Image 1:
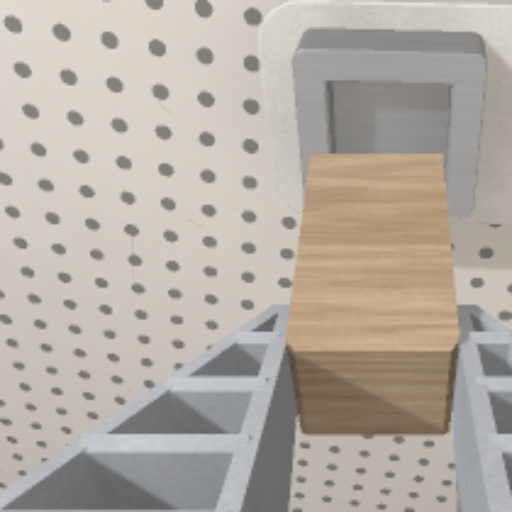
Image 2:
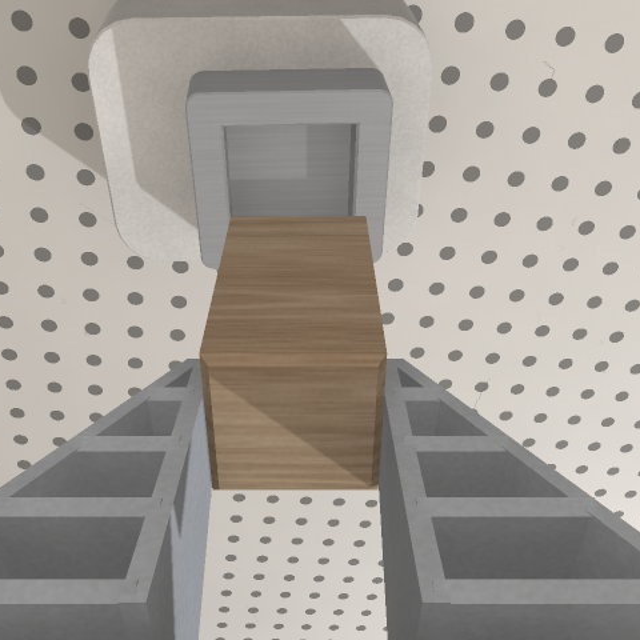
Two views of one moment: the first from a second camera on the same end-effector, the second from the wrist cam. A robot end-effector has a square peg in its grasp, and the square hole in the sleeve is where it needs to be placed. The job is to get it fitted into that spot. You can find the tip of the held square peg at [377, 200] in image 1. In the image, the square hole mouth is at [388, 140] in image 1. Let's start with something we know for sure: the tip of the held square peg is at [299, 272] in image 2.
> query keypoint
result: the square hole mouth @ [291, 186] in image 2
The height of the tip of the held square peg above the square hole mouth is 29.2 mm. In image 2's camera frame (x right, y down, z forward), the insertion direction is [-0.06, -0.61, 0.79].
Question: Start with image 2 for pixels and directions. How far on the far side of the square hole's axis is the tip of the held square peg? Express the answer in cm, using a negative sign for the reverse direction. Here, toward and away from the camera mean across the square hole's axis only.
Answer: 0.3
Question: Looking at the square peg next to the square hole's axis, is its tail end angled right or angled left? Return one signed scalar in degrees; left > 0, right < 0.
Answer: 3
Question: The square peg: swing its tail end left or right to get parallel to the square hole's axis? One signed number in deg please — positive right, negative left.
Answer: 3
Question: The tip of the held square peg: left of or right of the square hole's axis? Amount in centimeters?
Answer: 0.0 cm
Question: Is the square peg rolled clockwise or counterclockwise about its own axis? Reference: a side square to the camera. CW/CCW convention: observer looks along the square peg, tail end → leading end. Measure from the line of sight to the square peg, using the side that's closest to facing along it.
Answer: Counterclockwise
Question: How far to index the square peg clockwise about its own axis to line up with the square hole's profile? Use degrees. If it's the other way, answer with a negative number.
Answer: 0
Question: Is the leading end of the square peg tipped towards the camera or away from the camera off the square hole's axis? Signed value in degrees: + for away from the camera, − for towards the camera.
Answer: 6
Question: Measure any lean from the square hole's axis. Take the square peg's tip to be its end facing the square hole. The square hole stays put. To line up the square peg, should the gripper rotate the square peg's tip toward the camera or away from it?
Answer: Rotate the tip 6° toward the camera.
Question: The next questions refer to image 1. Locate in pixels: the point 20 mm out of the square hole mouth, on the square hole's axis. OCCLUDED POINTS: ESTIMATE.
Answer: [382, 187]
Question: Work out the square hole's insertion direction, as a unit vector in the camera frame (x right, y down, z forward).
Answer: [0.06, -0.63, 0.78]
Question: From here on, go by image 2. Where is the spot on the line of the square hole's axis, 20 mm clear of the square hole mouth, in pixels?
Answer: [295, 234]
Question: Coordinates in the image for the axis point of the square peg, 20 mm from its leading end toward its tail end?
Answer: [297, 329]
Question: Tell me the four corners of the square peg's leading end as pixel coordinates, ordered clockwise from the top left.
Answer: [238, 219], [358, 219], [355, 321], [244, 321]
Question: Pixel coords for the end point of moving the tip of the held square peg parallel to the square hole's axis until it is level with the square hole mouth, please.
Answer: [292, 198]
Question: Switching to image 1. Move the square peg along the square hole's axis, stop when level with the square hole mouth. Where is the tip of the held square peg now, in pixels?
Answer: [387, 129]
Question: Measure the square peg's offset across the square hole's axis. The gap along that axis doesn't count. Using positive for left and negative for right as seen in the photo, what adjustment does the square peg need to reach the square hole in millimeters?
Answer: -1 mm
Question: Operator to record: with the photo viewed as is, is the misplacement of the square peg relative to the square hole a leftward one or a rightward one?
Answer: Leftward
